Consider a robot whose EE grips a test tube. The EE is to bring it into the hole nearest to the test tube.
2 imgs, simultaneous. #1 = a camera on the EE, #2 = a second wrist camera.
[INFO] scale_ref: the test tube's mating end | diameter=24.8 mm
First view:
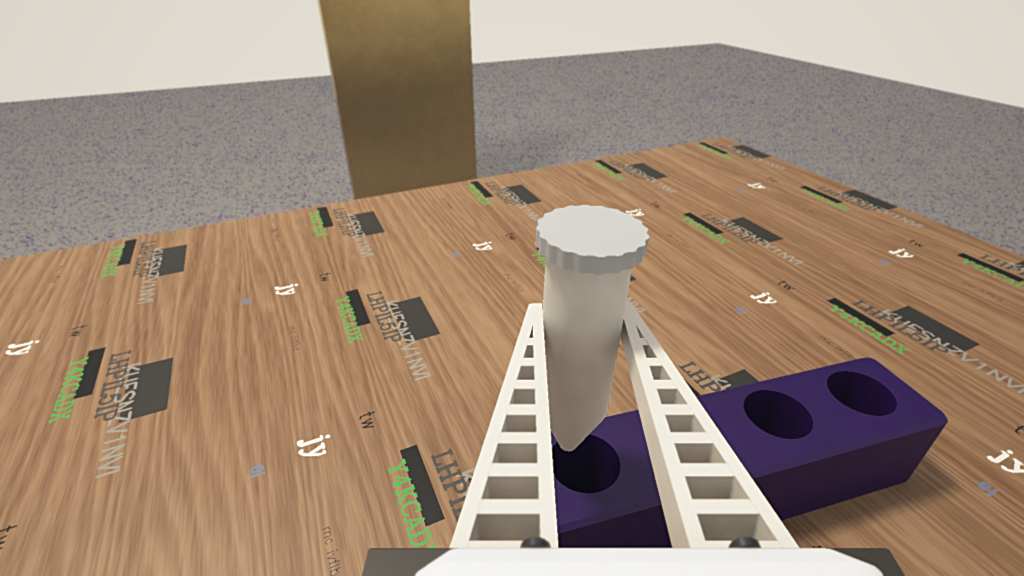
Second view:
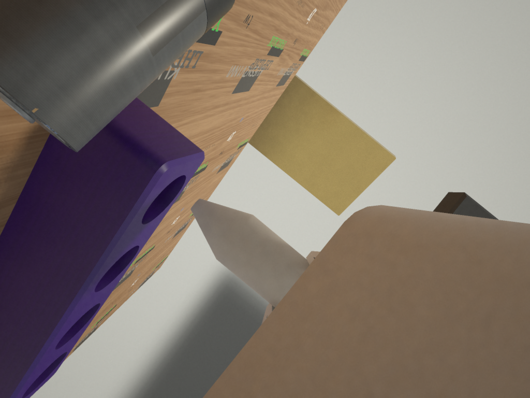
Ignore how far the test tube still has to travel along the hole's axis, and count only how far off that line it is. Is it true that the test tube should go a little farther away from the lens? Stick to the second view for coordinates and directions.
Yes

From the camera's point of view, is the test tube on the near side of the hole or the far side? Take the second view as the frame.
The near side.

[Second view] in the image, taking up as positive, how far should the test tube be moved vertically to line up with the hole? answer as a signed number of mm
-6.9 mm
